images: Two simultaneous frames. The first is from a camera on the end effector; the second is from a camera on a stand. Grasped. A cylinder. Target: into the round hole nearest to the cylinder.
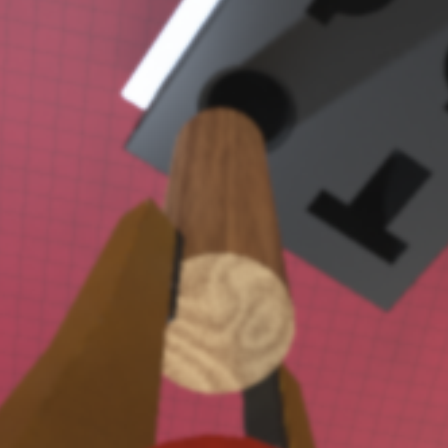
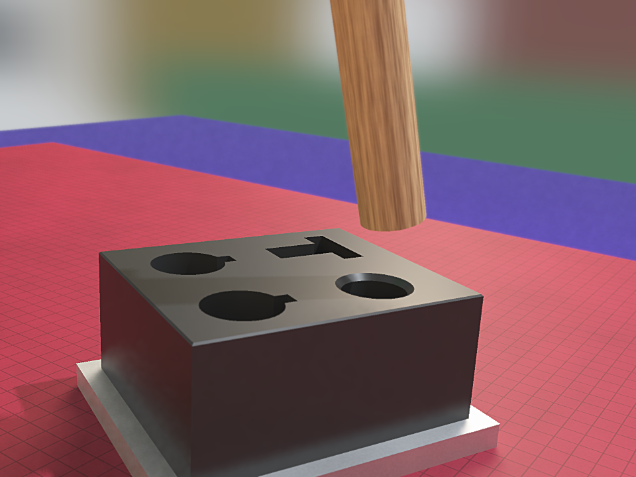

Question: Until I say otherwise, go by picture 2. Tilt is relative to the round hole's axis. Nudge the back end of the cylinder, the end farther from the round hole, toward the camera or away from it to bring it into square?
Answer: Away from it
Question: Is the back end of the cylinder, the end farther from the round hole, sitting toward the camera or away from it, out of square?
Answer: Toward the camera
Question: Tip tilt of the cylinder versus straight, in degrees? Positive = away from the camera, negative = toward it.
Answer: +7°
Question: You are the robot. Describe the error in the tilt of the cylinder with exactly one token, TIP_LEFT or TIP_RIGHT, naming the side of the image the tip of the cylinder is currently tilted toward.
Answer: TIP_RIGHT
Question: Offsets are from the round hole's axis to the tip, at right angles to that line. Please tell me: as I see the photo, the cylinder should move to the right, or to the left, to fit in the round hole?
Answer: To the left
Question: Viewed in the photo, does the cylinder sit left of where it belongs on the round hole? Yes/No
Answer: No
